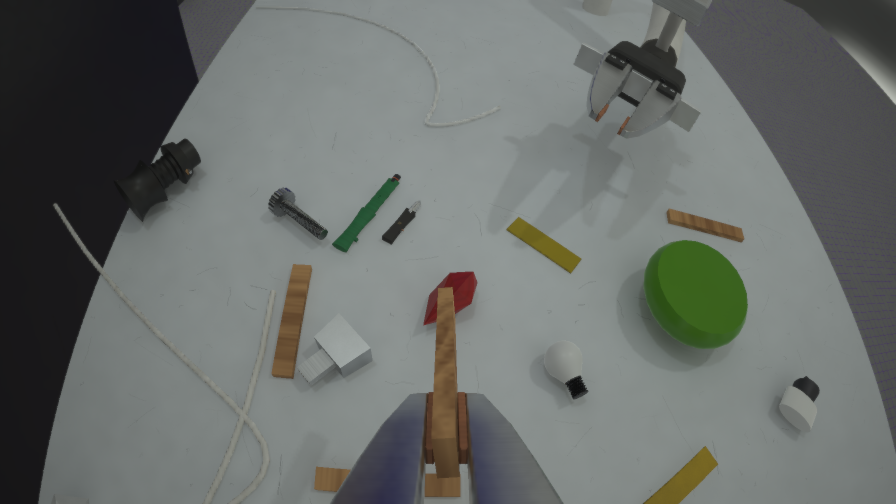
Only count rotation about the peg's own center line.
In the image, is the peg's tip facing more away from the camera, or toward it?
Away
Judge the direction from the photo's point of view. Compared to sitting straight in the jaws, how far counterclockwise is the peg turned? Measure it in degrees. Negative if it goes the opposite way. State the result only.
+4.9
